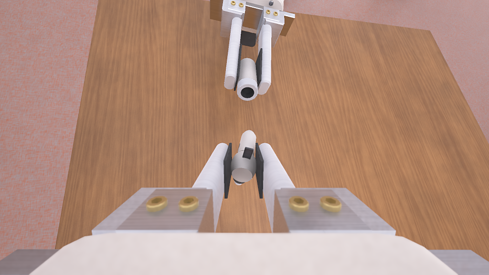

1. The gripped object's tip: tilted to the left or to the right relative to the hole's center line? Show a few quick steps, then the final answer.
Tip at (249, 133)
30 mm back along its center line: (245, 155)
If it were straight, that would be at (250, 163)
The difference has a component of 4.4 px to the left
At about 1.29 px/mm, that's 4.4 / 1.29 = 3.4 mm
Its tail end leans asin(3.4 / 30) = 7° that way, so its tip points to the right
Answer: Right
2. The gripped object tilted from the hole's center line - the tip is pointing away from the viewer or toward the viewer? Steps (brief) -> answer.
If it were straight, the gripped object would be seen about 51° from end-on
It's seen about 34° from end-on
Its tail end leans 51 - 34 = 17° toward the viewer, so its tip points away from the viewer
Answer: Away
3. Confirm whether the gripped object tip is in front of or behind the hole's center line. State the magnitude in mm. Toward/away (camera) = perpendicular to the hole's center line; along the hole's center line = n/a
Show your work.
Tip at (249, 133), hole at (247, 92)
Gap along the axis ≈ 24.8 mm
Pushed straight in, it lands at (248, 114)
Its miss has a component of 21.3 px away from the viewer
Scale that way ≈ 0.81 px/mm
Offset = 21.3 / 0.81 = 26.3 mm
Answer: 26.3 mm behind
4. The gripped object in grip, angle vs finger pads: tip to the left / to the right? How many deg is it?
7° right
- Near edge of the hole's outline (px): (247, 87)
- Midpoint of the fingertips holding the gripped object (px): (243, 156)
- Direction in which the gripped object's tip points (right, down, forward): [0.13, -0.56, 0.82]
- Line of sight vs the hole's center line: 37°
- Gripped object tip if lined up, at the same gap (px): (247, 112)
